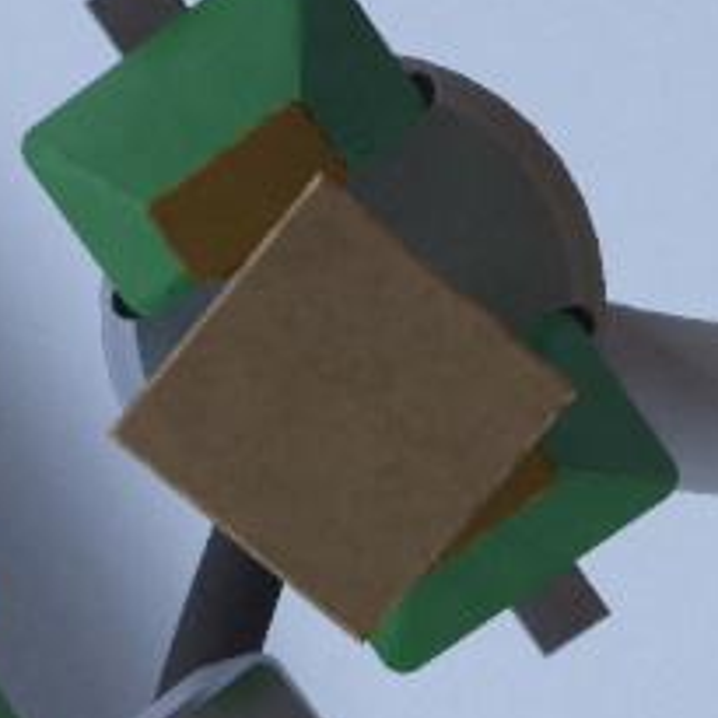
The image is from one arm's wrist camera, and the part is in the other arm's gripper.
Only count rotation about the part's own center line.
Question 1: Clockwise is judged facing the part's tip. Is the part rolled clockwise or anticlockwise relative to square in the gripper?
anticlockwise
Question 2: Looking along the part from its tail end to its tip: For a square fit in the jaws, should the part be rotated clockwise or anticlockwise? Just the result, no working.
anticlockwise
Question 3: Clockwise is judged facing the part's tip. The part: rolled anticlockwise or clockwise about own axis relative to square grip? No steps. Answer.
anticlockwise
